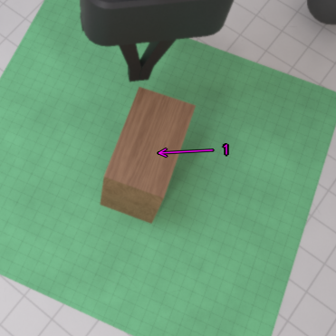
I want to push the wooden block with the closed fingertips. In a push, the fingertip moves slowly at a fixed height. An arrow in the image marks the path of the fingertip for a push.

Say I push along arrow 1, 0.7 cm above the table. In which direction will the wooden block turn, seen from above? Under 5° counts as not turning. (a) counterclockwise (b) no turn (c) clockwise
a
